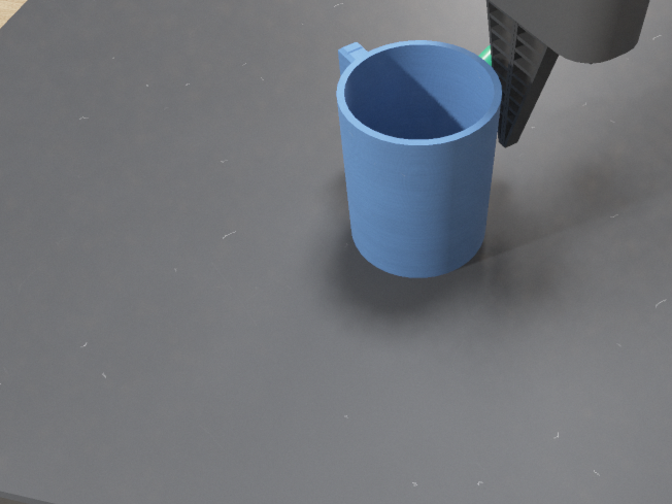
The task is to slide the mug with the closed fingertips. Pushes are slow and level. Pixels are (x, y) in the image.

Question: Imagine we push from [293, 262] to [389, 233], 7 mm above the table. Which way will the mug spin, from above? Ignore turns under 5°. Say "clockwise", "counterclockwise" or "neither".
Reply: counterclockwise

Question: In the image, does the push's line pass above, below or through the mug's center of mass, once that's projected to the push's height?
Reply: Below it

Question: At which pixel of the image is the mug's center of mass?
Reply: [411, 165]
